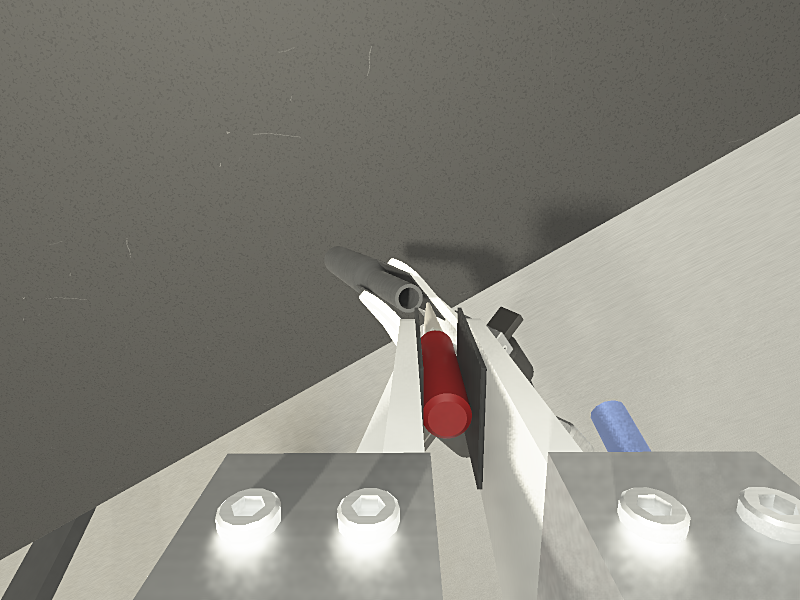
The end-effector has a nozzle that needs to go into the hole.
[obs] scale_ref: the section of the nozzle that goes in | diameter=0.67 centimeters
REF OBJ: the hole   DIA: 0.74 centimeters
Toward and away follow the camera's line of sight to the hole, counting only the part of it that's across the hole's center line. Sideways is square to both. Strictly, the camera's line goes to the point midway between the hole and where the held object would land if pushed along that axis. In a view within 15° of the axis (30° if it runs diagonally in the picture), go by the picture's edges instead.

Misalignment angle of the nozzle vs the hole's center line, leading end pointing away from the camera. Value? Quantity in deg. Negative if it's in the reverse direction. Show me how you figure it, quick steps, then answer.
Leading end at (428, 304)
50 mm back along its center line: (437, 362)
If it were straight, that would be at (504, 343)
The difference has a component of 44.1 px nearer to the camera
At about 3.86 px/mm, that's 44.1 / 3.86 = 11.4 mm
Its rear end leans asin(11.4 / 50) = 13° that way, so its leading end points further from the camera
Answer: 13
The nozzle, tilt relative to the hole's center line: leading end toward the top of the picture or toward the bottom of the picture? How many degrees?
13 deg up
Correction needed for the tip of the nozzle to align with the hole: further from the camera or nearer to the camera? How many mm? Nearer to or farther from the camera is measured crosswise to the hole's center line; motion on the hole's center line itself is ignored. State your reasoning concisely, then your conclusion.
Leading end at (428, 304), hole at (409, 298)
Gap along the axis ≈ 6.9 mm
Pushed straight in, it lands at (421, 300)
Its miss has a component of 11.8 px further from the camera
Scale that way ≈ 2.72 px/mm
Offset = 11.8 / 2.72 = 4.3 mm
Answer: 4.3 mm nearer
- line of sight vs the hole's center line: 21 deg
